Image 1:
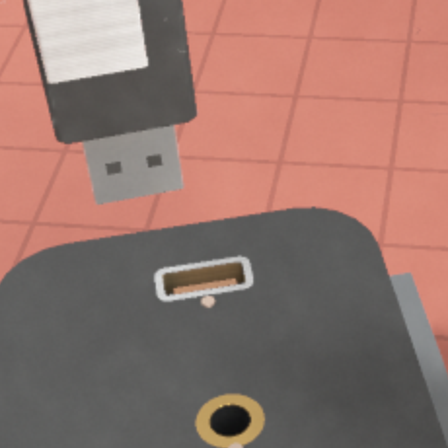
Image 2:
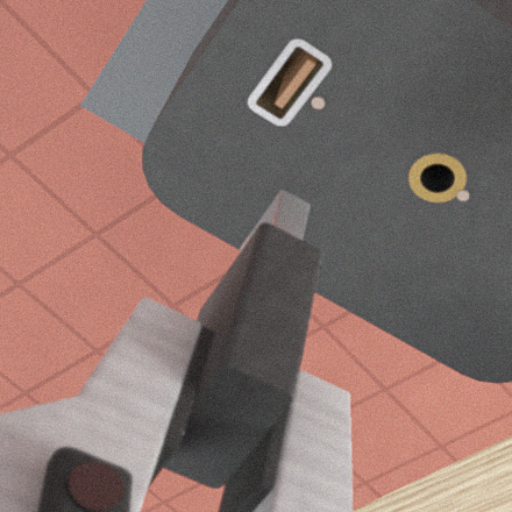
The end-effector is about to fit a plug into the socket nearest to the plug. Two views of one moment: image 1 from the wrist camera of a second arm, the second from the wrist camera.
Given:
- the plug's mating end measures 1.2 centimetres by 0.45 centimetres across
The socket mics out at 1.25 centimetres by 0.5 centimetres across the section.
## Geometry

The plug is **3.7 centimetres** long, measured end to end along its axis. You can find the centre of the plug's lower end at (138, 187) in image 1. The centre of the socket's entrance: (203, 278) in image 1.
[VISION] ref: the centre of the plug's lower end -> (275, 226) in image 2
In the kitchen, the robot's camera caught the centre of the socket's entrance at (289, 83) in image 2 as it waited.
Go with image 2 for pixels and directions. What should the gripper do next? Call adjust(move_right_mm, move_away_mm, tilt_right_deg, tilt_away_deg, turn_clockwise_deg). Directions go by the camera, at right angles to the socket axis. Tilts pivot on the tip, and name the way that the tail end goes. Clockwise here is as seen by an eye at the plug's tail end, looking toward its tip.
adjust(-3.7, -8.7, 0, 0, 3)
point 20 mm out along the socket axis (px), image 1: (189, 177)
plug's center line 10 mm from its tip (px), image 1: (126, 127)
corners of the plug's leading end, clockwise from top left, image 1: (91, 185), (179, 169), (184, 189), (95, 206)
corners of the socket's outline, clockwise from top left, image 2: (297, 44), (325, 63), (281, 120), (254, 103)
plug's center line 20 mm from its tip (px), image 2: (249, 323)
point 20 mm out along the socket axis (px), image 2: (268, 149)
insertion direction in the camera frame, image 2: [-0.01, -0.52, 0.85]
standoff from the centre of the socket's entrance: 25 mm
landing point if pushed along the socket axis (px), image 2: (299, 136)
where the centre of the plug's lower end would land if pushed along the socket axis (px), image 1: (162, 315)
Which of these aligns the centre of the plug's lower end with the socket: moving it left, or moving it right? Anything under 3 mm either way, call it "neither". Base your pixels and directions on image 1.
right
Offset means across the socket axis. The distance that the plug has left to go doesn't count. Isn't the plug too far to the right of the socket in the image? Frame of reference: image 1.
No
